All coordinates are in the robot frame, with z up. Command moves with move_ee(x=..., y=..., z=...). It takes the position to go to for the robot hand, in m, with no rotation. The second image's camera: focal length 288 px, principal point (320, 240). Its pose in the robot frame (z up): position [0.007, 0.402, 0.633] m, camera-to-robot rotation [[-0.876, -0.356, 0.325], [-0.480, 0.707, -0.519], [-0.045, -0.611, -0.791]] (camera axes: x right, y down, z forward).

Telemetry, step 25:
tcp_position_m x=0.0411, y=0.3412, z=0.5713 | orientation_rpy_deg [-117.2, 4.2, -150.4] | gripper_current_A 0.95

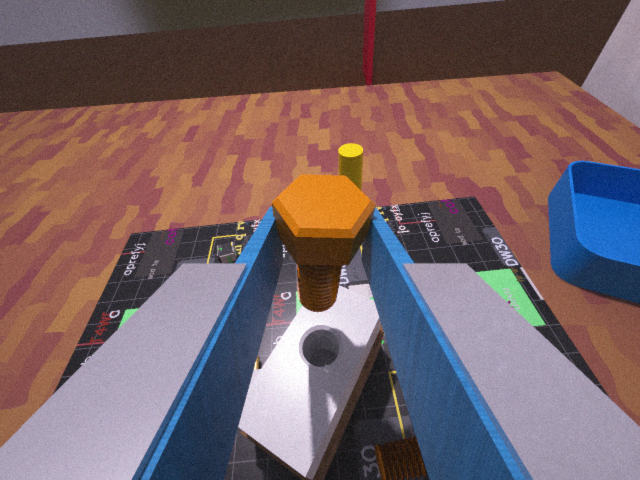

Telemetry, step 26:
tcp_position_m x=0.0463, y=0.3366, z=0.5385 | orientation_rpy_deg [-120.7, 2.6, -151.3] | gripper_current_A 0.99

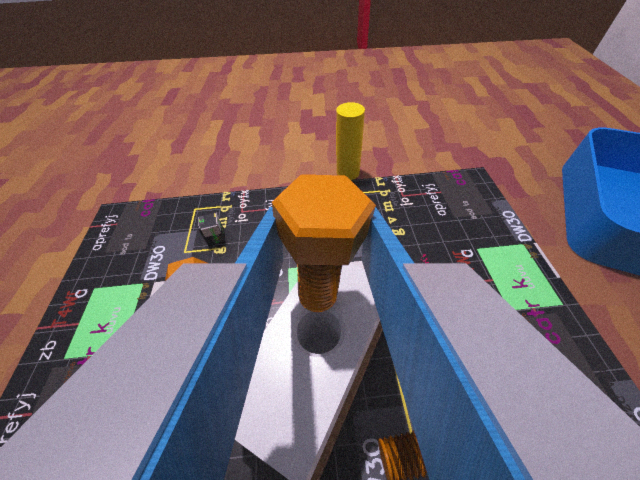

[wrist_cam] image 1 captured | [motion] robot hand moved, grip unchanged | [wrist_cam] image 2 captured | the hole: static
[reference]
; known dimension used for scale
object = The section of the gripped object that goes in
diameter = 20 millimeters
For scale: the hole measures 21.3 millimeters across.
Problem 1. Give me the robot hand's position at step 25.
x=0.0411, y=0.3412, z=0.5713
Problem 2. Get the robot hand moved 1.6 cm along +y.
move_ee(x=0.0463, y=0.3526, z=0.5385)
